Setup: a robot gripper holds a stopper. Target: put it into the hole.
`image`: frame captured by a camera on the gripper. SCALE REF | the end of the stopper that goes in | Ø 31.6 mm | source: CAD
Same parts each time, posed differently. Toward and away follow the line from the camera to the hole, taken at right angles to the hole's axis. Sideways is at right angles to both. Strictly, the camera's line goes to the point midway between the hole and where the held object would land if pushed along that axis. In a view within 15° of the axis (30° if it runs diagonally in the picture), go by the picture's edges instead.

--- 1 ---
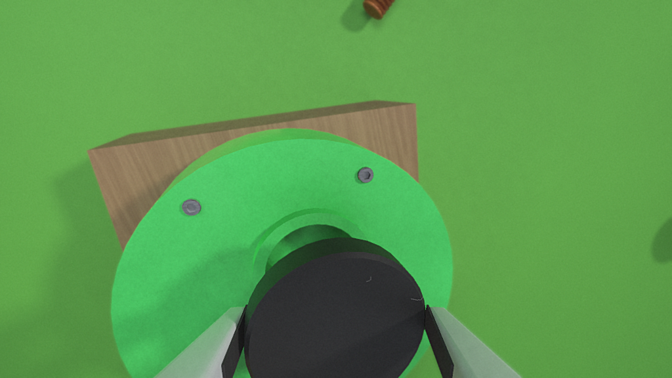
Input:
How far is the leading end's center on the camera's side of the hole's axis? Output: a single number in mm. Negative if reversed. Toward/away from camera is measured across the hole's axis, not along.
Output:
0.2
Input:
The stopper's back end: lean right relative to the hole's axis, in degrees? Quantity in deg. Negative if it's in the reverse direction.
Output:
0
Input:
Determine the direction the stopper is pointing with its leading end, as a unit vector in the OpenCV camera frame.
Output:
[-0.25, -0.27, 0.93]
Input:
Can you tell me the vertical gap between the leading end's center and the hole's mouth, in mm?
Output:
6.9 mm

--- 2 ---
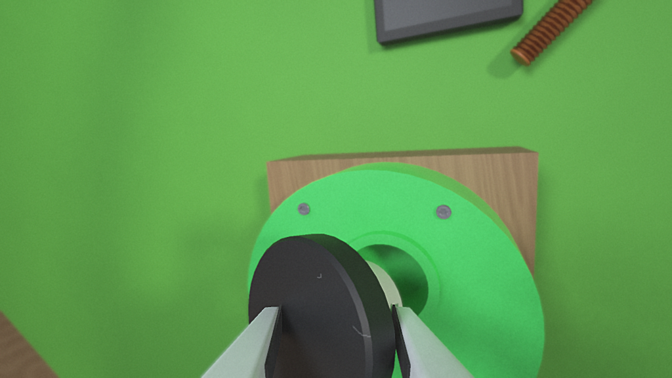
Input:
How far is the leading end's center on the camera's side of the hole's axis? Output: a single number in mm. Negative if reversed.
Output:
6.3
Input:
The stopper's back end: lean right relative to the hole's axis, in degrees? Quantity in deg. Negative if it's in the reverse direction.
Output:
-26
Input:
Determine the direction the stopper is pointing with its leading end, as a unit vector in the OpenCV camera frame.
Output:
[0.69, 0.01, 0.72]
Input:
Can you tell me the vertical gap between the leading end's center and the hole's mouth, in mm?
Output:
27.0 mm

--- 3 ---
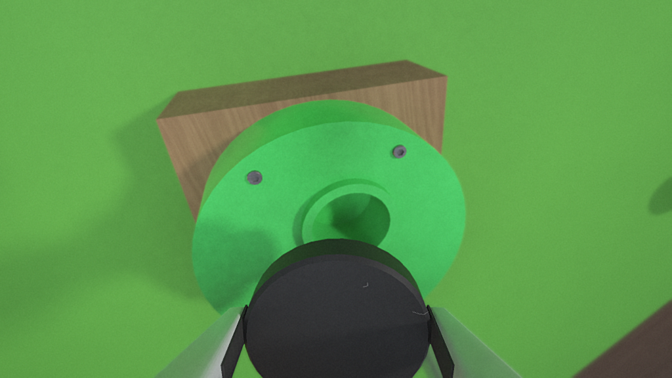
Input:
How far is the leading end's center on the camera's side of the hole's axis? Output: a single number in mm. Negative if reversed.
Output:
7.5
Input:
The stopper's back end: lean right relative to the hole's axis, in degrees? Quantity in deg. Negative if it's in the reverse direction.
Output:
-8
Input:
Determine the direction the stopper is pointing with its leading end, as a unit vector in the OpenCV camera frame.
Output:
[0.00, -0.30, 0.95]
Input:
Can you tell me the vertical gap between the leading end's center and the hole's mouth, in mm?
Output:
29.4 mm

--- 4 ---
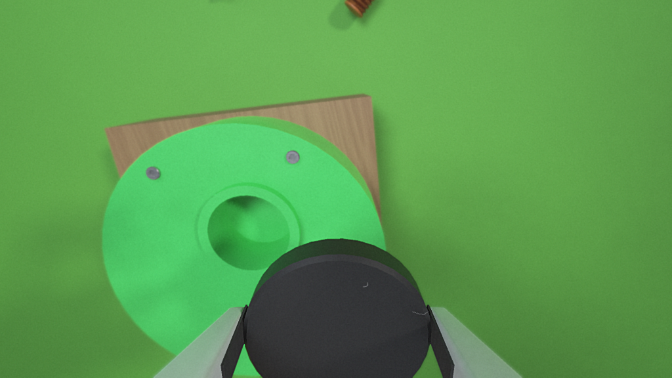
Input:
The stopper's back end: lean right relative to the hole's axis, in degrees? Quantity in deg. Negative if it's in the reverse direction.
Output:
0
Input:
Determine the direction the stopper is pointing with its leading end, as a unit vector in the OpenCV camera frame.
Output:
[0.00, -0.30, 0.95]
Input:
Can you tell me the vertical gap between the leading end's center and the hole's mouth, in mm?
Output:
29.0 mm
